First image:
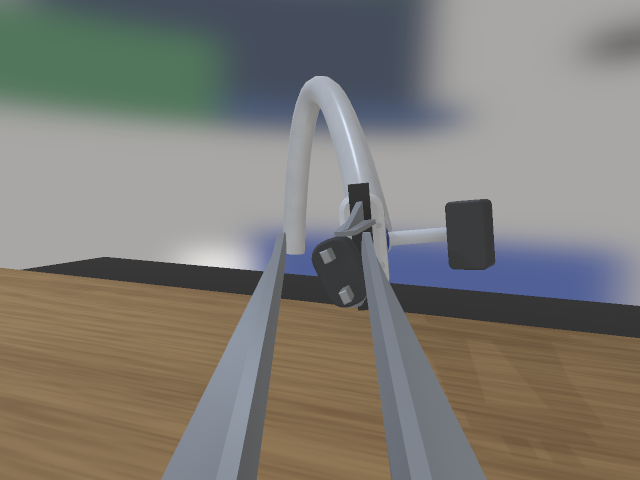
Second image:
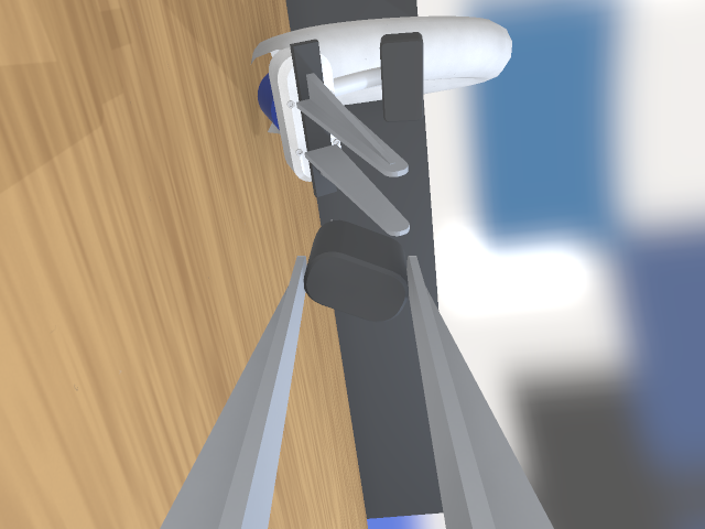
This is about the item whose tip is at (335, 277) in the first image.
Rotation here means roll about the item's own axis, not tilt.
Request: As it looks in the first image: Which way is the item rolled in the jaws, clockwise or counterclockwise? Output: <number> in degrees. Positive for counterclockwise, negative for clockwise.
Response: 21
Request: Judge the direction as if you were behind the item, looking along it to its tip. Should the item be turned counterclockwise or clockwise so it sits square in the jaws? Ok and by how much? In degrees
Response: 21° counterclockwise
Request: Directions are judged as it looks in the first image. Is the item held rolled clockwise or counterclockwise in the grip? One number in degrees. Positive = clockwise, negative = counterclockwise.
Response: -21
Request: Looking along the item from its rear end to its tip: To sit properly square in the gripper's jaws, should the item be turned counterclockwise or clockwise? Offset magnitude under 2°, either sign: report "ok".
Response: Counterclockwise
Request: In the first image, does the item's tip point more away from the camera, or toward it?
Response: Toward
